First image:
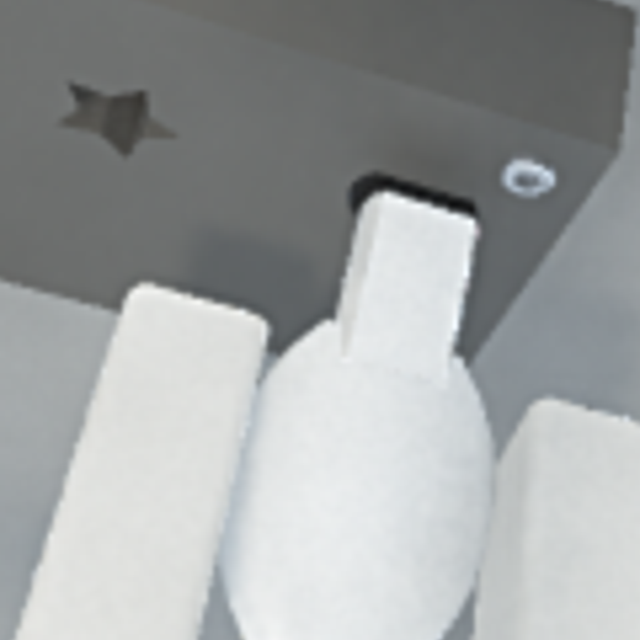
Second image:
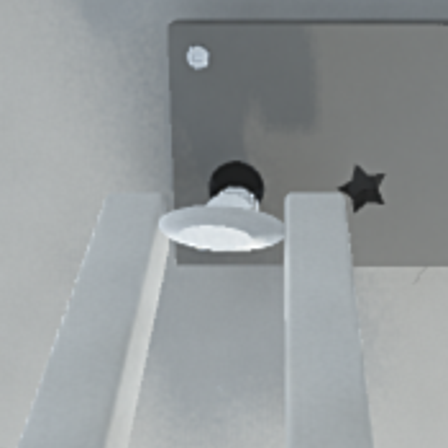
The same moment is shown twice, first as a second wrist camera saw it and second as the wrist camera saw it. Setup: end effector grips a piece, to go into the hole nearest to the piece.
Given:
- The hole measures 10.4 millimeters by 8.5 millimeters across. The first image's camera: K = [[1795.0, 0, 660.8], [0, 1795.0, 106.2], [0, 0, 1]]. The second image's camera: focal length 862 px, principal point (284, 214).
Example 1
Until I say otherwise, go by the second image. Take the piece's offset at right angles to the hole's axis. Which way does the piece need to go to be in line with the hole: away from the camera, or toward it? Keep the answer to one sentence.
It needs to go toward the camera.
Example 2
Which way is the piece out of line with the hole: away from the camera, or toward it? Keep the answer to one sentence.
It is out of line away from the camera.
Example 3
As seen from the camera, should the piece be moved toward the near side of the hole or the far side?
near
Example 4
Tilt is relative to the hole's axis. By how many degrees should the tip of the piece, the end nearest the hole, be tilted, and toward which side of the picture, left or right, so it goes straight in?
4° to the left
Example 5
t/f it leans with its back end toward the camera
true
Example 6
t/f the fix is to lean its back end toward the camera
false
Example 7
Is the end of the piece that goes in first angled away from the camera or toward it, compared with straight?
away
